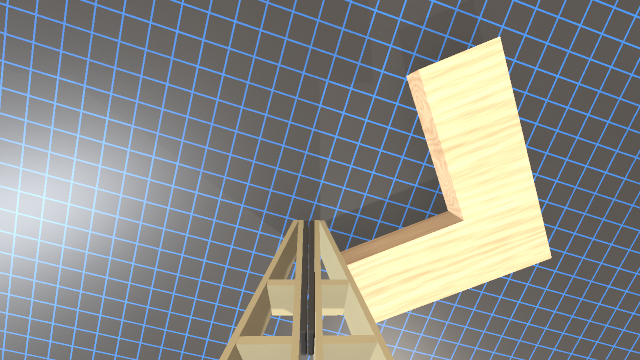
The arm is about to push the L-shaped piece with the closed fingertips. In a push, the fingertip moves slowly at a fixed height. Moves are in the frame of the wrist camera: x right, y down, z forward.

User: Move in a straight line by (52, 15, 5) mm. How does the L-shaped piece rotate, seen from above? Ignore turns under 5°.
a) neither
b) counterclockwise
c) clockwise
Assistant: b
